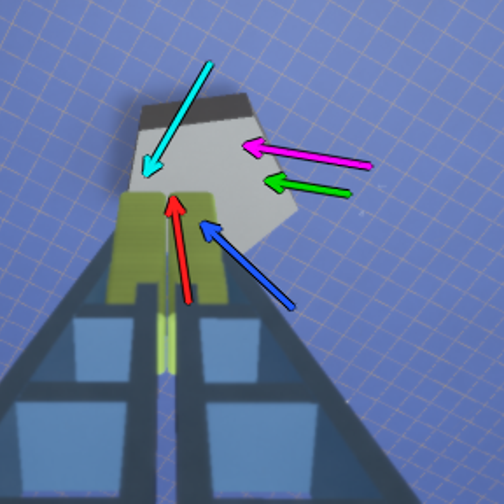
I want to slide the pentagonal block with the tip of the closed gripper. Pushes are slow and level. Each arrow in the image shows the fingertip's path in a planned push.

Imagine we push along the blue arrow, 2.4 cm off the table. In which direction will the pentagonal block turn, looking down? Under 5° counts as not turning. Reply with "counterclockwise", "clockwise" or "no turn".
clockwise
